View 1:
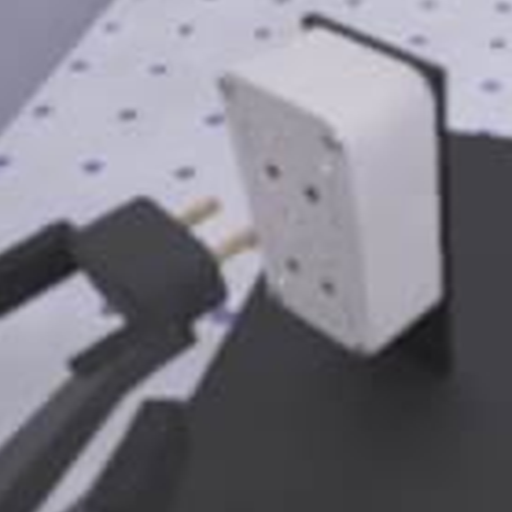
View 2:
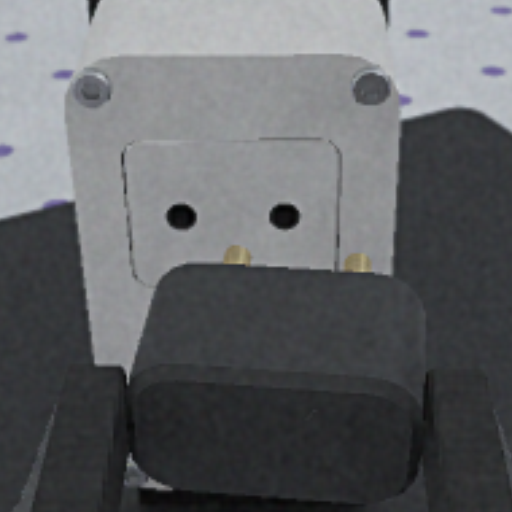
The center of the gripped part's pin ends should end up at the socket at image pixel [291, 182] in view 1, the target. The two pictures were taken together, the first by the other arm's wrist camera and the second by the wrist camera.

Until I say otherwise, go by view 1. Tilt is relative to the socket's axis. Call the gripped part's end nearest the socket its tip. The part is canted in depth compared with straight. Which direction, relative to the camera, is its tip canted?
Toward the camera
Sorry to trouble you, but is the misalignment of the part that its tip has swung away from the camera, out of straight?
No
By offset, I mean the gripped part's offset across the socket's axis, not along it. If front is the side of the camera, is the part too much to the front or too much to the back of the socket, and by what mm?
Too much to the front, 15.3 mm.
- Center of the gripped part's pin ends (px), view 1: x=236, y=216
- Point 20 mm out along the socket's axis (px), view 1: x=244, y=212
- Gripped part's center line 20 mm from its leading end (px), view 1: x=178, y=251
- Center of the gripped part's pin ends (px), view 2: x=297, y=258
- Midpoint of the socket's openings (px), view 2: x=233, y=216
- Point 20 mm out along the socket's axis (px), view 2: x=228, y=276
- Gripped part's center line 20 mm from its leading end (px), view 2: x=286, y=338
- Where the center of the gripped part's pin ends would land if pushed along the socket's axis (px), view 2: x=296, y=168
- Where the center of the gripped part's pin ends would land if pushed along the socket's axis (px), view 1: x=312, y=169
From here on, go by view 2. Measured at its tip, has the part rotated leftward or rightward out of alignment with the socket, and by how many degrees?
Rightward, 5°
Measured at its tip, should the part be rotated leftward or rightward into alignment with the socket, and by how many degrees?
Leftward, 5°
